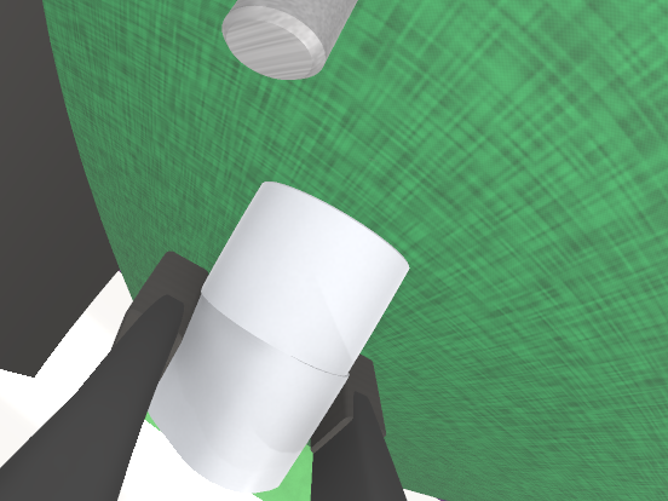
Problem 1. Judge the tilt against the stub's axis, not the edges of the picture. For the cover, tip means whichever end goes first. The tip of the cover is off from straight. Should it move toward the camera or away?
away
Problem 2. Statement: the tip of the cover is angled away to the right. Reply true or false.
true
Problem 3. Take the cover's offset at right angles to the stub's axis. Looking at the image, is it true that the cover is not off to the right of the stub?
No
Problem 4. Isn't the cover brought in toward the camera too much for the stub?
No
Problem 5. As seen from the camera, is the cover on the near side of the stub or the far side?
far
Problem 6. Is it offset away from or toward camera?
Away
